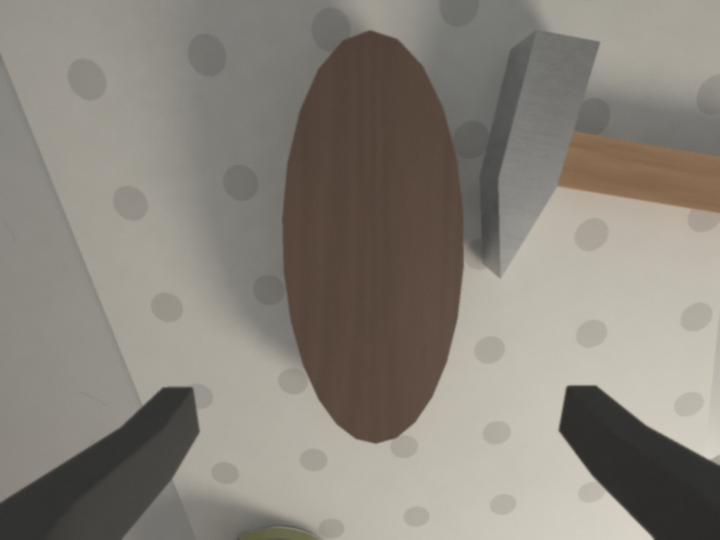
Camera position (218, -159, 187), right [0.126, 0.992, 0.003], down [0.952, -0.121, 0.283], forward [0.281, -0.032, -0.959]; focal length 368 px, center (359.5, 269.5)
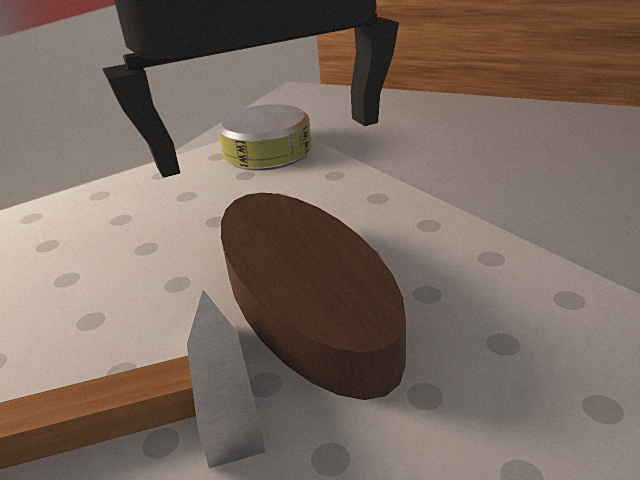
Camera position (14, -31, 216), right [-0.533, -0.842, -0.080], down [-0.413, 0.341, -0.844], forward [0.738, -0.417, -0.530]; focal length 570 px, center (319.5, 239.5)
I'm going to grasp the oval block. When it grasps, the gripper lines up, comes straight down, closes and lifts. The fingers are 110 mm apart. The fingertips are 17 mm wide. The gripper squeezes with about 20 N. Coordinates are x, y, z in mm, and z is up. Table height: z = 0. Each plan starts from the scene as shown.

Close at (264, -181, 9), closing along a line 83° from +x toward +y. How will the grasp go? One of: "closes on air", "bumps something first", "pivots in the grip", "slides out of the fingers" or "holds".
bumps something first

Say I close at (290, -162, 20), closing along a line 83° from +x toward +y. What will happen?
It's held firmly, and lifts cleanly.

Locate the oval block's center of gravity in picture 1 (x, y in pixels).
(372, 261)
